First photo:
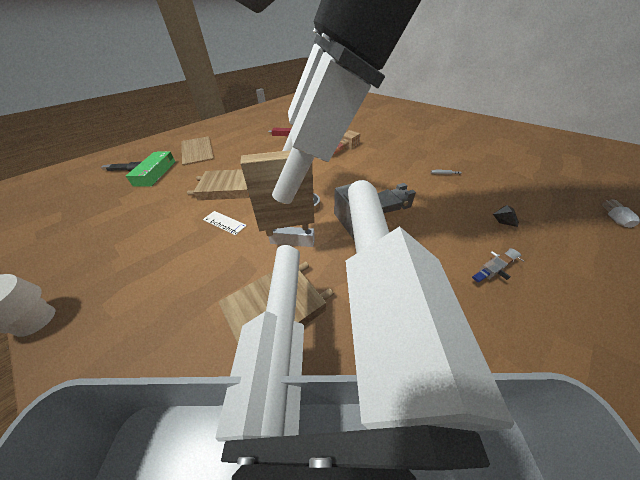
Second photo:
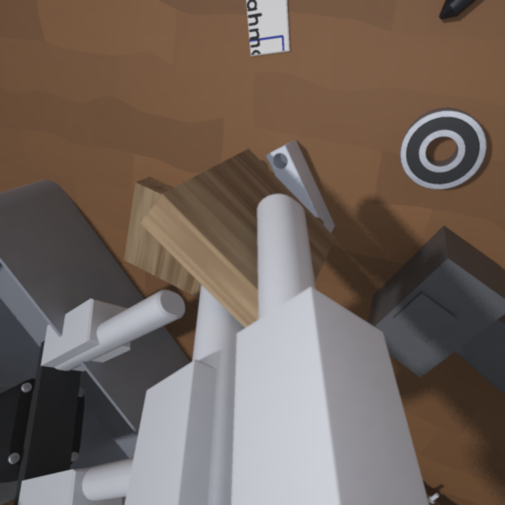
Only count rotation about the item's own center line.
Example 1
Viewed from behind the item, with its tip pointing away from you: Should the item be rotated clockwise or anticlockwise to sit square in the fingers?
Clockwise
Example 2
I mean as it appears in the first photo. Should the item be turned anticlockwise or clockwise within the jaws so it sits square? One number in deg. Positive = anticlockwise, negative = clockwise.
-4
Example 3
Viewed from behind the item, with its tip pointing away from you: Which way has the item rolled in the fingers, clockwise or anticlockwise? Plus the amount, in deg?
Anticlockwise, 4°
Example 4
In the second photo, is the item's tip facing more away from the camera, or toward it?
Away
